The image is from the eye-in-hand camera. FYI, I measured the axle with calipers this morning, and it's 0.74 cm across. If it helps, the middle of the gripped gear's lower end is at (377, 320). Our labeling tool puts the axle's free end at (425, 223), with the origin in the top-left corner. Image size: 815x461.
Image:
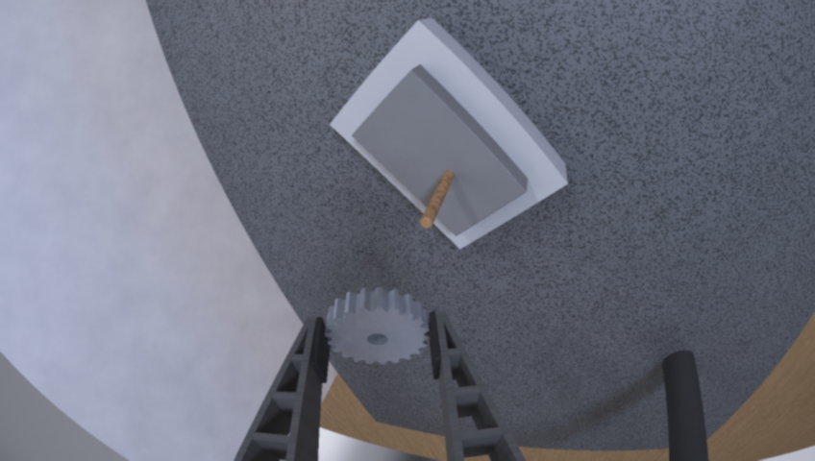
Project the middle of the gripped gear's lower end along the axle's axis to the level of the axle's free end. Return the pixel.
(425, 222)
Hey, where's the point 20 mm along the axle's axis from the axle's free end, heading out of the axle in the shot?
(414, 246)
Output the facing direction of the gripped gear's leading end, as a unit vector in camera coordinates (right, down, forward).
[-0.05, -0.63, 0.78]
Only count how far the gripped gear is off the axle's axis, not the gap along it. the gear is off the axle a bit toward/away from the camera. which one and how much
toward, 1.1 mm
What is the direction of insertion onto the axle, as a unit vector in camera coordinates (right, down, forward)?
[0.32, -0.60, 0.74]
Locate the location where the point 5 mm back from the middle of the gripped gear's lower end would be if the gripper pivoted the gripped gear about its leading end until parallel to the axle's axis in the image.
(373, 329)
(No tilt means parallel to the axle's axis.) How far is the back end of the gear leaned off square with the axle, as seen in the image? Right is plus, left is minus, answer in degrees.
20.3°
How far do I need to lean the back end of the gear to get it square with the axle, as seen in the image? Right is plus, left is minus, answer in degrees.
-20.3°
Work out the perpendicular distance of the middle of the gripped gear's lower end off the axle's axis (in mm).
1.2 mm
